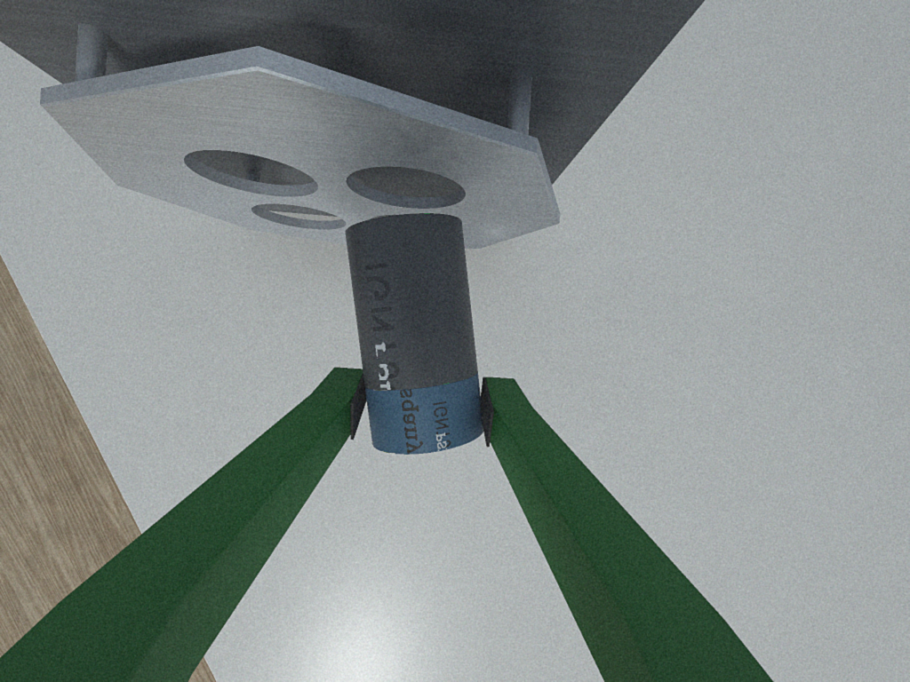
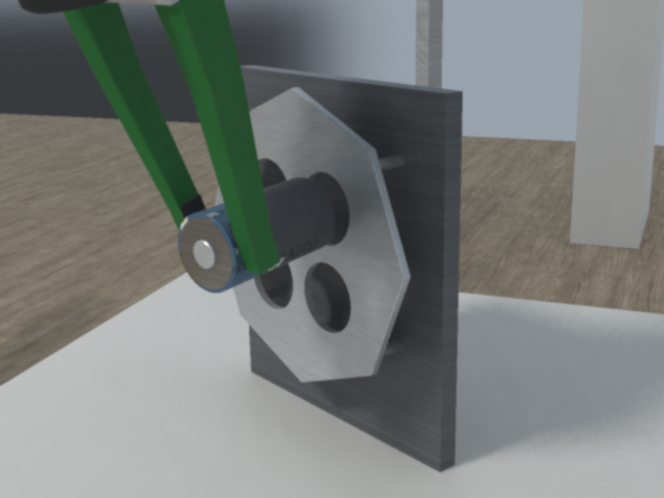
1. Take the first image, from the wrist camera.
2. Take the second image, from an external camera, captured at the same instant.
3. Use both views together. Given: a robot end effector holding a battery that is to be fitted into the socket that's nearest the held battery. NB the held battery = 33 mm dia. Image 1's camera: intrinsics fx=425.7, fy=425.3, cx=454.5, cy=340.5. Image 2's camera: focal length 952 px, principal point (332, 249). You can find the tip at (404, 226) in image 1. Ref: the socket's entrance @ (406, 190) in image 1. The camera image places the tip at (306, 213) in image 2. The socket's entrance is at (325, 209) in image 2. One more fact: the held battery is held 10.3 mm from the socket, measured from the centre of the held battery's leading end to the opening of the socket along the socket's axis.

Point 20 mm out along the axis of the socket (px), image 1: (402, 260)
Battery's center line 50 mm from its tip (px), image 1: (424, 399)
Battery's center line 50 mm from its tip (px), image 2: (225, 245)
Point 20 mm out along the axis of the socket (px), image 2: (289, 217)
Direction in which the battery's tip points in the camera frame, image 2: [0.63, -0.29, 0.72]
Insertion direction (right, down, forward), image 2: [0.77, -0.20, 0.61]
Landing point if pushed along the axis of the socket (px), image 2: (324, 209)
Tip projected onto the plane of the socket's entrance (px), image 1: (406, 190)
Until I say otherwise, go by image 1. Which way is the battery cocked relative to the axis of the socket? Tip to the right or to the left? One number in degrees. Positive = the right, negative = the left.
-11
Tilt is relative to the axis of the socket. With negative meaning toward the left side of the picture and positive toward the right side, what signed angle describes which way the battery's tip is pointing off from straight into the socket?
-11°
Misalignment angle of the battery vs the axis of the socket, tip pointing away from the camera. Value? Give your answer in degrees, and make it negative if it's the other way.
-2
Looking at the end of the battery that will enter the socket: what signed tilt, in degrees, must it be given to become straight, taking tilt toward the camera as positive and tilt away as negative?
-2°
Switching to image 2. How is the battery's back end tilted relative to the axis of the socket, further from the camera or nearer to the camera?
Nearer
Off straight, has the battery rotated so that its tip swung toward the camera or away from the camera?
Away from the camera
